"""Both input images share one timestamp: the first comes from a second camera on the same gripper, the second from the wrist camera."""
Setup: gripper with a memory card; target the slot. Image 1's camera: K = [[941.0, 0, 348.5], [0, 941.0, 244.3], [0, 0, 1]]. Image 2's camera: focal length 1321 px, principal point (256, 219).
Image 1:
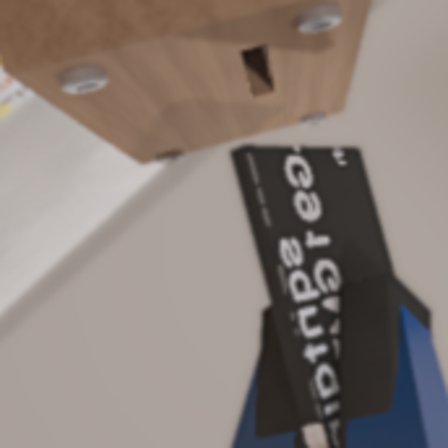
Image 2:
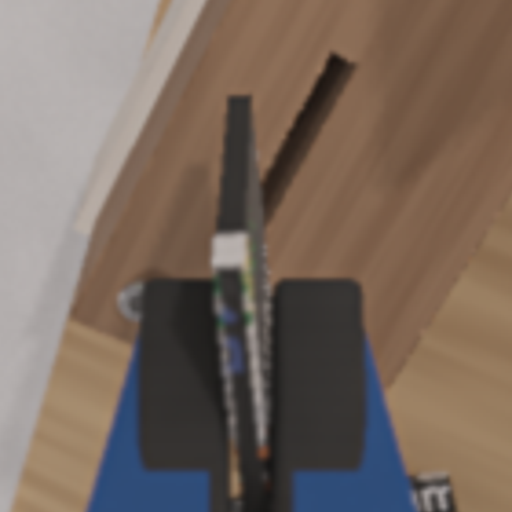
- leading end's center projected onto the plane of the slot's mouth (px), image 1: (277, 64)
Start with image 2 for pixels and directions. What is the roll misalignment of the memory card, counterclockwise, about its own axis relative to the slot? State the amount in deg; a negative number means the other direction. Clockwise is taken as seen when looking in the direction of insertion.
32
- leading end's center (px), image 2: (252, 219)
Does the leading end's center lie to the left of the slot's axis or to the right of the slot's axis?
left
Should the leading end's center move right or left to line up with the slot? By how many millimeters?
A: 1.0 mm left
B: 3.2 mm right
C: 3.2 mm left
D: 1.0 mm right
B
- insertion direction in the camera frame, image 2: [-0.01, -0.39, 0.92]
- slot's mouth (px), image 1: (259, 74)
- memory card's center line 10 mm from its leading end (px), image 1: (324, 236)
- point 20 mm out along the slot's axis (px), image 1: (306, 247)
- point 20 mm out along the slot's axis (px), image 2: (290, 254)
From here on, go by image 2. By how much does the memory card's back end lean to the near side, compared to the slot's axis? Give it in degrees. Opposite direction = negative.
-2
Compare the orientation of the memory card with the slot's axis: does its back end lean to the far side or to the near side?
far side
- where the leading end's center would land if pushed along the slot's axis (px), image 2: (251, 181)
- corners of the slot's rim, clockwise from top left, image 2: (332, 52), (357, 65), (239, 277), (214, 266)
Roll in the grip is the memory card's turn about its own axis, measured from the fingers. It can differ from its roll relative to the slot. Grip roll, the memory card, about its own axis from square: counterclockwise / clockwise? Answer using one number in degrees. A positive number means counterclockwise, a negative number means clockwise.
5
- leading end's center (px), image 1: (300, 147)
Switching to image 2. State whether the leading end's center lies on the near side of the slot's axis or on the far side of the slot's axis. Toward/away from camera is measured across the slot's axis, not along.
far side
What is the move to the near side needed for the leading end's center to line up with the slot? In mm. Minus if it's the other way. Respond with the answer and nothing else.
1.2
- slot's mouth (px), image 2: (284, 168)
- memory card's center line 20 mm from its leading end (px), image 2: (248, 330)
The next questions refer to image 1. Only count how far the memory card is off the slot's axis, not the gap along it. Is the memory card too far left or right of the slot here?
right
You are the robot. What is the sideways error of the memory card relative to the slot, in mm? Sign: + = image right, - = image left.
+2.3 mm
